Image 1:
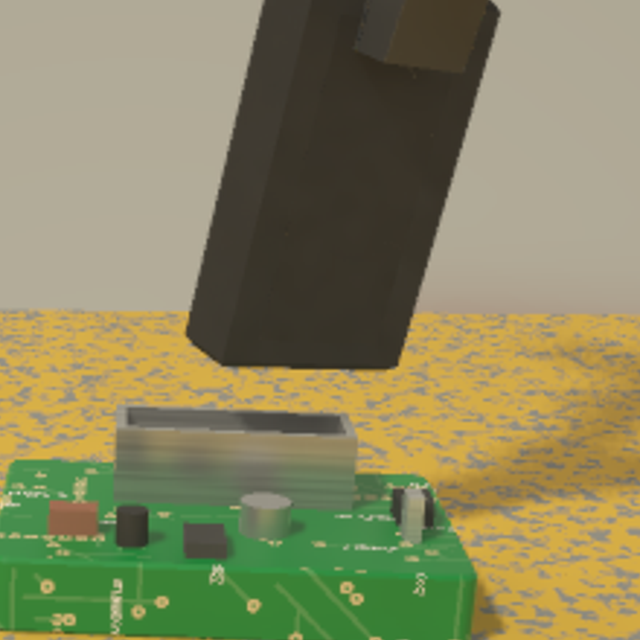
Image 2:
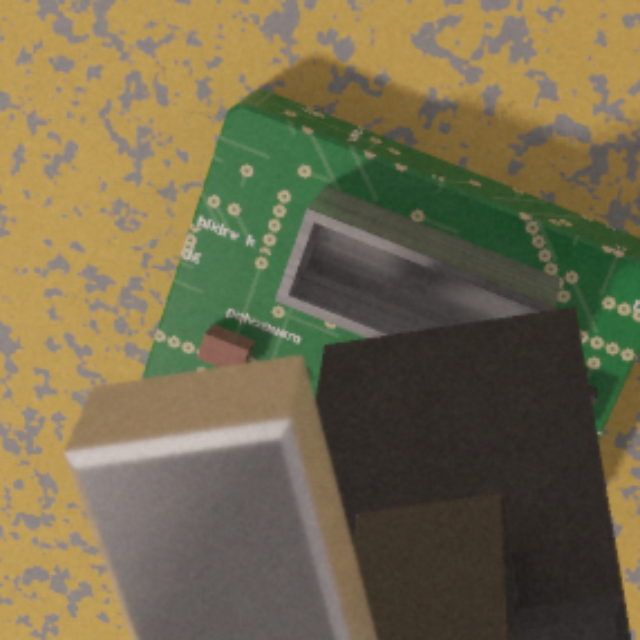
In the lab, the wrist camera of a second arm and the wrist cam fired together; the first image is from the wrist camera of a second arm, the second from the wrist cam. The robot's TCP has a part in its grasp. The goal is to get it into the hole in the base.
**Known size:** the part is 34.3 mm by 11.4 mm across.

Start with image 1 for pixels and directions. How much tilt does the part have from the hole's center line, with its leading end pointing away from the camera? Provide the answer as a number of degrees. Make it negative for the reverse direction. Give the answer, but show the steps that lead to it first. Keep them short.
If it were straight, the part would be seen about 77° from end-on
It's seen about 73° from end-on
Its tail end leans 77 - 73 = 4° nearer to the camera, so its leading end points further from the camera
Answer: +4
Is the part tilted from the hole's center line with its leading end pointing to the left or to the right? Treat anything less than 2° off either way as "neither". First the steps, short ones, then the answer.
Leading end at [290, 358]
30 mm back along its center line: [339, 173]
If it were straight, that would be at [305, 166]
The difference has a component of 34.6 px to the right
At about 6.57 px/mm, that's 34.6 / 6.57 = 5.3 mm
Its tail end leans asin(5.3 / 30) = 10° that way, so its leading end points to the left
Answer: left
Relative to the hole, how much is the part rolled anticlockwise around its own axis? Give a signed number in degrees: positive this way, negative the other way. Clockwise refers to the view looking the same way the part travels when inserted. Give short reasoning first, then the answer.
Across its leading end, its midline runs from [208, 356] to [368, 360]
Matched to the hole, that would run from [194, 338] to [386, 379]
So it's rolled about 30° anticlockwise
Answer: +30
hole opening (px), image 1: [234, 420]
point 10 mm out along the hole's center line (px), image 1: [238, 359]
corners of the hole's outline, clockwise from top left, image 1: [126, 406], [339, 415], [347, 435], [125, 426]
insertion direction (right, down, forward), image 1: [-0.04, 0.93, 0.36]
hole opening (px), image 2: [413, 304]
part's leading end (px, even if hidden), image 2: [456, 356]
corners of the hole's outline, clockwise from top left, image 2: [313, 222], [541, 312], [511, 384], [287, 295]
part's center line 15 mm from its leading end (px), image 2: [456, 418]
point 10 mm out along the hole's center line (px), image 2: [401, 330]
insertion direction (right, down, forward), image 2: [0.13, -0.30, 0.95]
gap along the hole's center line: 10.6 mm
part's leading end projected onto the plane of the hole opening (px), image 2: [465, 327]
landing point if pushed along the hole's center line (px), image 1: [285, 423]
